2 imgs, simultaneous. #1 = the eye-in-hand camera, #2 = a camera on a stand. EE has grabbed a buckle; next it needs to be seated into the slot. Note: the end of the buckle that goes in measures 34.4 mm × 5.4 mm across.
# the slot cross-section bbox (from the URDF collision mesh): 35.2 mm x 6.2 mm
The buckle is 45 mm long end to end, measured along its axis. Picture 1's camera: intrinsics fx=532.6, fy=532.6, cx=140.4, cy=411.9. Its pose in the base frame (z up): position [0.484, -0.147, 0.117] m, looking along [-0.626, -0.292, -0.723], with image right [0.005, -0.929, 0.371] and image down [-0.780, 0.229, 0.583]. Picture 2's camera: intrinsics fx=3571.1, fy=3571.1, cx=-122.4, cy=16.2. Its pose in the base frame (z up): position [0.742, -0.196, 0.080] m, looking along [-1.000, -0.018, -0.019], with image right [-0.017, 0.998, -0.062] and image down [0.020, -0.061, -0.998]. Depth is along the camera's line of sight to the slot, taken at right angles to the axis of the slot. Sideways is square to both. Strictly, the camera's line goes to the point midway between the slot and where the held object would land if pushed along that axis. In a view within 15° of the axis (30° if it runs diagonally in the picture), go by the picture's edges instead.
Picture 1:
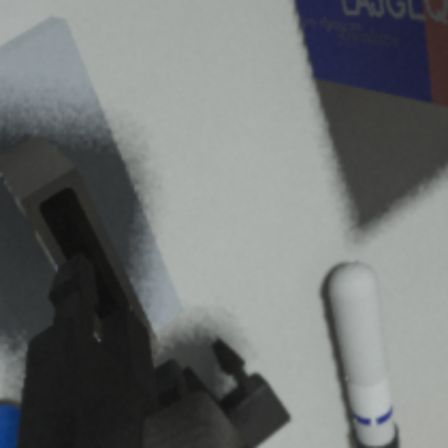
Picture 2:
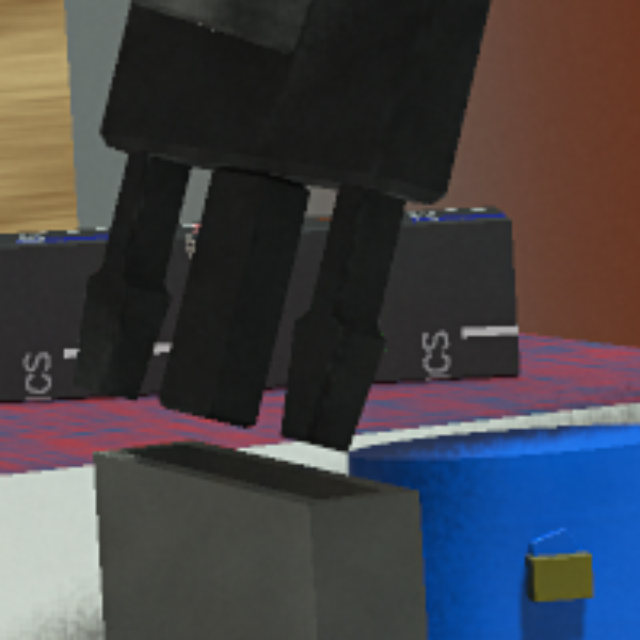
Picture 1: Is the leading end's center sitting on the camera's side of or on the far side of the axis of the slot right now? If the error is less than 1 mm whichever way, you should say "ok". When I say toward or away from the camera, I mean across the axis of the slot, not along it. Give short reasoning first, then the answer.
Picture 1: leading end at [124, 323], slot at [101, 286]
Picture 2: leading end at [205, 418], slot at [247, 470]
Let g be the gap along the axis, d the offset away from picture 1's camera, and s the offset to the right in picture 1
s ≈ -0.7 mm
In picture 1 it looks 7.5 mm out along the axis: 0.51 g + 0.86 d + 0.01 s = 7.5
In picture 2 it looks 4.6 mm out along the axis: 0.99 g + 0.12 d - 0.09 s = 4.6
Solving: g = 3.8 mm, d = 6.5 mm
So: far side
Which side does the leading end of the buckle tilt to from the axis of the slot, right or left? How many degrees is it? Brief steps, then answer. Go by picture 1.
Leading end at [124, 323]
20 mm back along its center line: [132, 401]
If it were straight, that would be at [170, 384]
The difference has a component of 40.9 px left
At about 6.6 px/mm, that's 40.9 / 6.6 = 6.2 mm
Its tail end leans asin(6.2 / 20) = 18° that way, so its leading end points right
So: right, 18 degrees
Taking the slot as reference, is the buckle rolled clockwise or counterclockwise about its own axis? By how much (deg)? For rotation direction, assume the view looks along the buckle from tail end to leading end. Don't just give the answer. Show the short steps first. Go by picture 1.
Across its leading end, its midline runs from [112, 330] to [137, 315]
Matched to the slot, that would run from [110, 328] to [138, 318]
So it's rolled about 13° counterclockwise
So: counterclockwise, 13 degrees
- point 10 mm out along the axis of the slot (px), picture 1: [121, 311]
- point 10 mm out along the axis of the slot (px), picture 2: [240, 351]
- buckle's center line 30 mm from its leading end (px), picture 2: [285, 77]
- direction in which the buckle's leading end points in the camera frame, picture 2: [-0.24, 0.97, -0.09]
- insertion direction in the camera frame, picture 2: [0.06, 1.00, 0.02]
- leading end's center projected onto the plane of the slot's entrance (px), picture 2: [208, 462]
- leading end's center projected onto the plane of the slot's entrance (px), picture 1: [117, 313]
